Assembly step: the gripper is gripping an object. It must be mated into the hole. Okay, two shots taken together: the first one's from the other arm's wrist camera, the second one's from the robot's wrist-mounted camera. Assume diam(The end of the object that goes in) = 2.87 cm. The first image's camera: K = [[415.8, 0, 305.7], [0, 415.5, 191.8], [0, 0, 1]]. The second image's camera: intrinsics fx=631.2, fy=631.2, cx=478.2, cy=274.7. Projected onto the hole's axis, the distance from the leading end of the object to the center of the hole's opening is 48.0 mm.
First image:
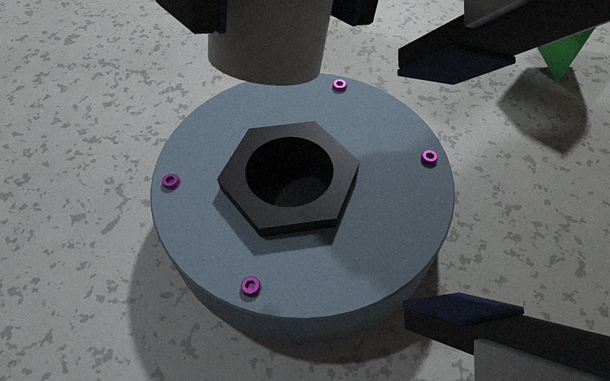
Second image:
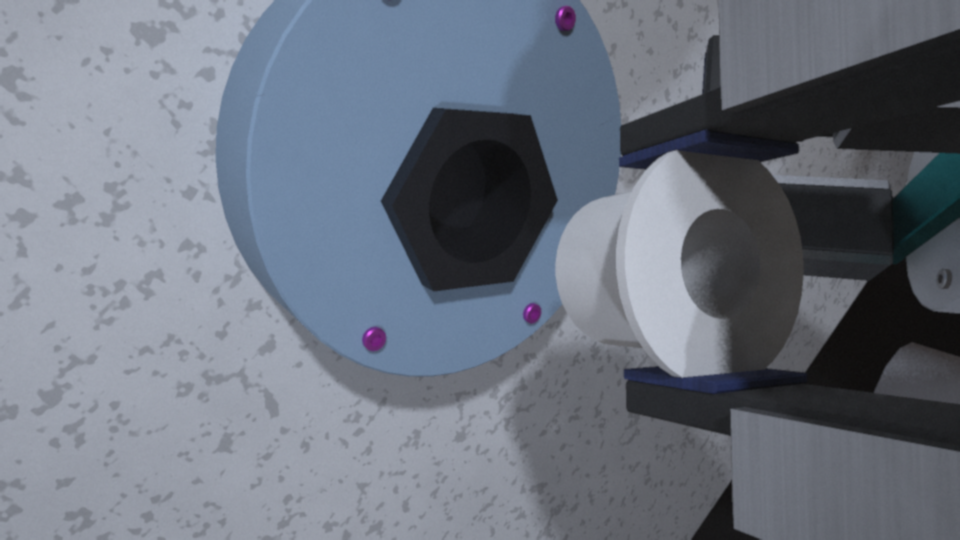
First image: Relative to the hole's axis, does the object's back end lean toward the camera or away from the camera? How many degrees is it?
17° away
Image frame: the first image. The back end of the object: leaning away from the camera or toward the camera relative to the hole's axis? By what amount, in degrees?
17° away
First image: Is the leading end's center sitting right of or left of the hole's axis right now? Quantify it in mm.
4.6 mm left
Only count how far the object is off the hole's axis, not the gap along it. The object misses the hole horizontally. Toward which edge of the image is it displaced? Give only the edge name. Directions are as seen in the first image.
left
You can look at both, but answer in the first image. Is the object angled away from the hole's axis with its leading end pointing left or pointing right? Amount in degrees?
11° left
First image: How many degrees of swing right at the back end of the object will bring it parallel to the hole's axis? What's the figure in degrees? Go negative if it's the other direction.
-11
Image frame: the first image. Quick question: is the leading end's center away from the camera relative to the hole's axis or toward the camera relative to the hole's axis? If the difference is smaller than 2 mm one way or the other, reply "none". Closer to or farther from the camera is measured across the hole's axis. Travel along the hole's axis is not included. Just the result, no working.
none
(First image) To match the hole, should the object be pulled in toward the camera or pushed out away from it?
Pushed out
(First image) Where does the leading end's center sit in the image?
(265, 61)
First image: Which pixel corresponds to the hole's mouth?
(289, 169)
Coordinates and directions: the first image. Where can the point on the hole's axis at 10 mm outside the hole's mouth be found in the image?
(288, 151)
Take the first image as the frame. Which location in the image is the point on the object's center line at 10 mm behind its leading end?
(269, 21)
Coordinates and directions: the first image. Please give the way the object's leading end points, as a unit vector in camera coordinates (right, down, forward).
[-0.16, 0.78, 0.60]
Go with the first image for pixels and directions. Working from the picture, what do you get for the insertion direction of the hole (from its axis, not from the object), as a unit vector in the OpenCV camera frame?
[0.00, 0.56, 0.83]
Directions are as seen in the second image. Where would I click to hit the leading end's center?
(617, 270)
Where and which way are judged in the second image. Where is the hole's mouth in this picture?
(482, 202)
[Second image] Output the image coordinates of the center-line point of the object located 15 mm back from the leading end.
(674, 266)
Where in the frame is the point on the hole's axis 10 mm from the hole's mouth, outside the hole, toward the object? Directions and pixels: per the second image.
(506, 210)
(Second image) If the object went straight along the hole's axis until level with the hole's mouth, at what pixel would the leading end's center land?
(476, 220)
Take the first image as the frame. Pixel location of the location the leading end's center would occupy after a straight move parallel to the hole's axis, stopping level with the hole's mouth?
(276, 173)
